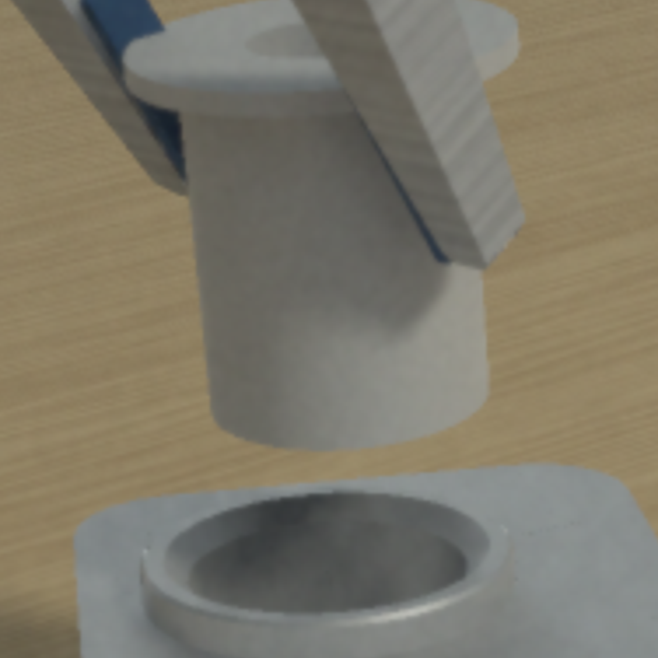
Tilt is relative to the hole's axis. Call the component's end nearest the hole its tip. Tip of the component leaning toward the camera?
No

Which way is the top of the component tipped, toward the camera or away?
toward

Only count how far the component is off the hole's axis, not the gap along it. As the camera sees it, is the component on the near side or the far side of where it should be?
the far side

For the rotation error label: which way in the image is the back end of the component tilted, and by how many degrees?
Left, 2°

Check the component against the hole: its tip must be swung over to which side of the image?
Left

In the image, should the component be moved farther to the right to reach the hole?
No

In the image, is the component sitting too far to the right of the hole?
Yes

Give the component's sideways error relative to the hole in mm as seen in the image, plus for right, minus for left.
+2.7 mm
